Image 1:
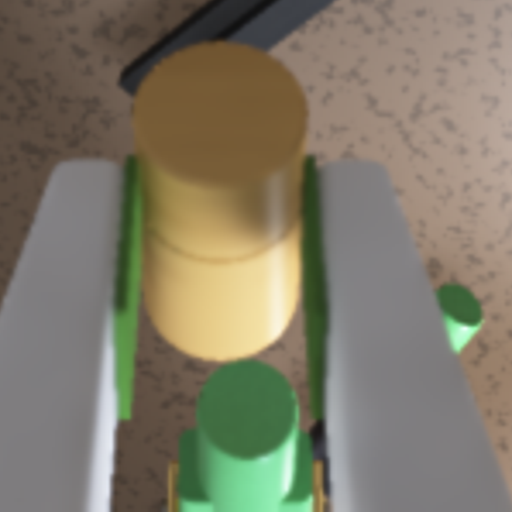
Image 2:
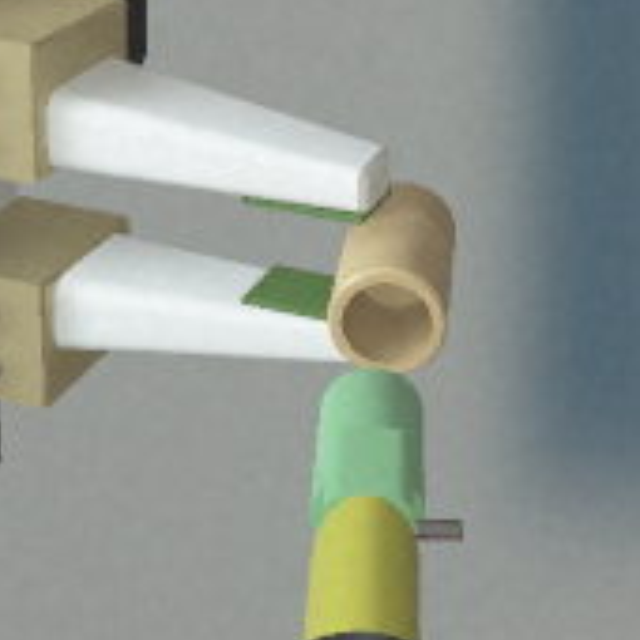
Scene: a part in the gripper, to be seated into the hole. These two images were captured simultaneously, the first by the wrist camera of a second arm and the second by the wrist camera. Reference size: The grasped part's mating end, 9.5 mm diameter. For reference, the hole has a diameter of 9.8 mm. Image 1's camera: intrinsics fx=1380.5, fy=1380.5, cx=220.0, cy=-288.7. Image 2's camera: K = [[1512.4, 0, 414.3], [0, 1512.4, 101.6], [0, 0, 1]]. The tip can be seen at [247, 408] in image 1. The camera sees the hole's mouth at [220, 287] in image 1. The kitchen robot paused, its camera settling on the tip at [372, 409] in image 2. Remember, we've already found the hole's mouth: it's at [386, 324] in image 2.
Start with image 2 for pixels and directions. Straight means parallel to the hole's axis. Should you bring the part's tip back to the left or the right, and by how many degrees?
The right, 4°
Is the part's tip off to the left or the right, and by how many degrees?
The left, 4°
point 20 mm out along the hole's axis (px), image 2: [369, 425]
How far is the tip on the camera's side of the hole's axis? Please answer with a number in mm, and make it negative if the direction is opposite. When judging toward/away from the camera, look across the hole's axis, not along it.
2.5
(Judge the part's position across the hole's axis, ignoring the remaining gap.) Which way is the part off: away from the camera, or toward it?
toward
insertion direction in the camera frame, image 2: [0.06, -0.34, 0.94]
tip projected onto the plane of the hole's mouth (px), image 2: [390, 303]
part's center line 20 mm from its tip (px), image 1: [244, 490]
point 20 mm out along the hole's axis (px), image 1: [220, 404]
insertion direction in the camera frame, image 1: [0.00, -0.79, -0.61]
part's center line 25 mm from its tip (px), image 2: [364, 584]
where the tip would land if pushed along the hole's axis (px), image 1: [250, 284]
